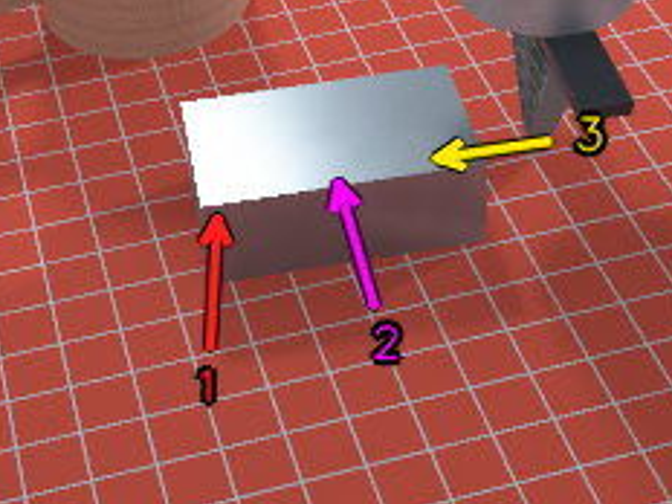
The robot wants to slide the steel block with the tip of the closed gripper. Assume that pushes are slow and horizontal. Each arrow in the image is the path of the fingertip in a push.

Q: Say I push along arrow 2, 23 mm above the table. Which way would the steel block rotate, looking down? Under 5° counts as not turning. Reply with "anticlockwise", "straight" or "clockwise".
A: straight
